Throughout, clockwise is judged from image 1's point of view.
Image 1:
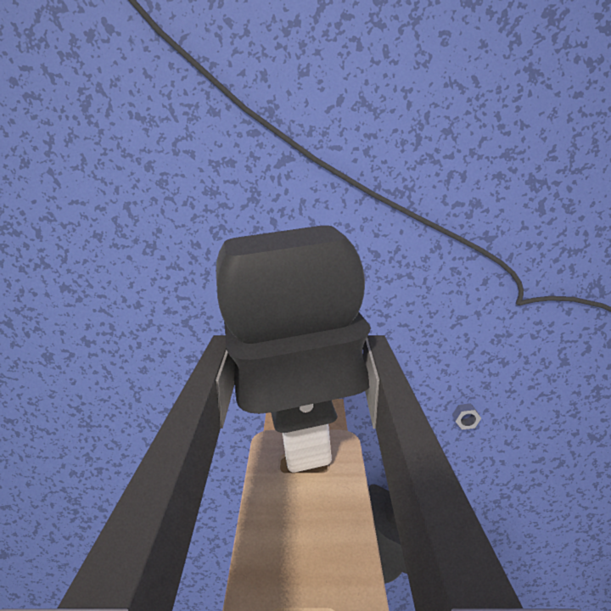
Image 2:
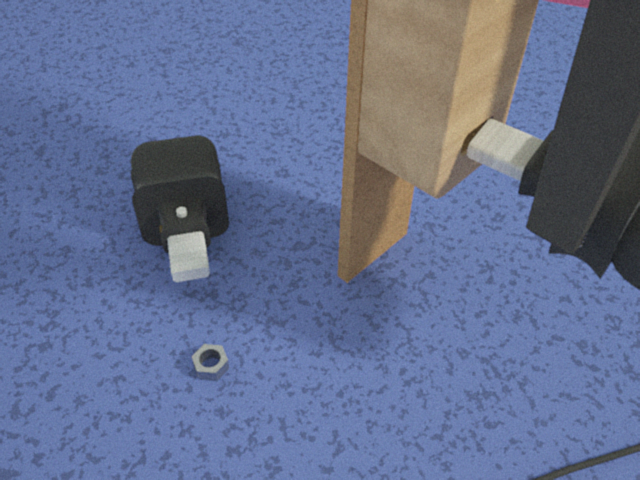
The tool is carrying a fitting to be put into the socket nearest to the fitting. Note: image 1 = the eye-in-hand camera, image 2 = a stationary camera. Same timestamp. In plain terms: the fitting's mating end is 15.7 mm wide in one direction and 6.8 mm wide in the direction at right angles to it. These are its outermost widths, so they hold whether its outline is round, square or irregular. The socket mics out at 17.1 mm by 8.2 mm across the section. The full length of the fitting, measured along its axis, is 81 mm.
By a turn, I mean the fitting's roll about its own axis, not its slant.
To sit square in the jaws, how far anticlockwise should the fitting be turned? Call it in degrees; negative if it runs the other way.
-12
